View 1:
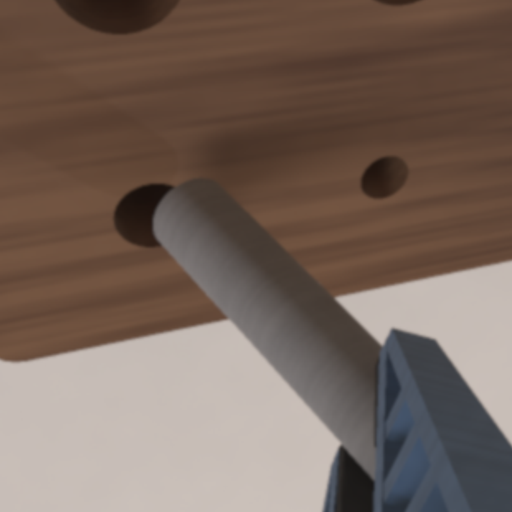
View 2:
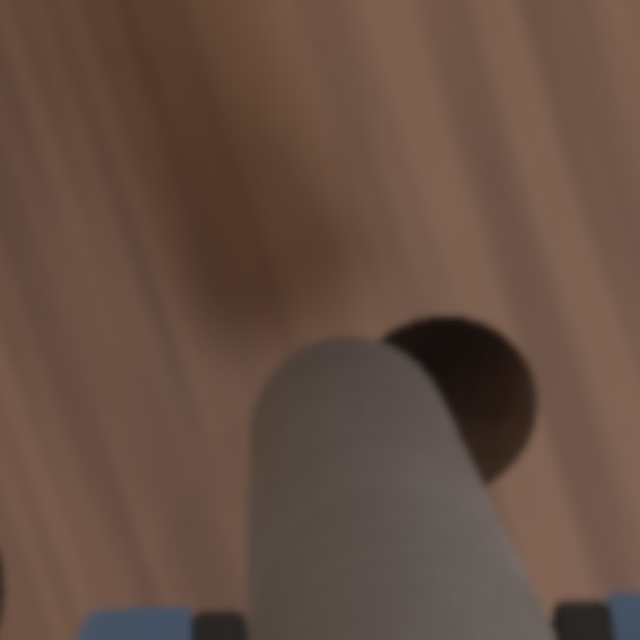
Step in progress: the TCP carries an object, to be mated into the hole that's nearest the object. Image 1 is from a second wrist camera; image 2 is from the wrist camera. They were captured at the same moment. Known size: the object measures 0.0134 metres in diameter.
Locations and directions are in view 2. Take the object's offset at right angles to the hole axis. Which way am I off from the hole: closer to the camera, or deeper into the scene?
Closer to the camera.
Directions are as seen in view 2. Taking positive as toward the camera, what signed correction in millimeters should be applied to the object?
-5 mm
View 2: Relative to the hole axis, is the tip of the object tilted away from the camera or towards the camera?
away
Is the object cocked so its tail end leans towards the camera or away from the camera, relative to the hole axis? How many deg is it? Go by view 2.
towards, 18°
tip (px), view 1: (190, 214)
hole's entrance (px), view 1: (154, 216)
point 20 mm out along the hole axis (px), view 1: (180, 294)
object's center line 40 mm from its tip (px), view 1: (340, 371)
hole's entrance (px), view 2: (441, 407)
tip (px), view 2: (349, 441)
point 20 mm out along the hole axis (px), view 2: (495, 566)
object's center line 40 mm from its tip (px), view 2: (387, 608)
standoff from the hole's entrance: 9 mm
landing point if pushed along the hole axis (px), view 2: (333, 375)
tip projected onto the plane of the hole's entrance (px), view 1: (178, 180)
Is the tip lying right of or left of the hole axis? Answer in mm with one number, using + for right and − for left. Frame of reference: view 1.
6
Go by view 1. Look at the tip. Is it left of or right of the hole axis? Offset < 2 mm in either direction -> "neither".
right
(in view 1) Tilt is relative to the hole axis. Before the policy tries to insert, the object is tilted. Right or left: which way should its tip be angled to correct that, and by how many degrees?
Right, 18 degrees
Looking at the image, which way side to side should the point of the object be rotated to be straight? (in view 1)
Right
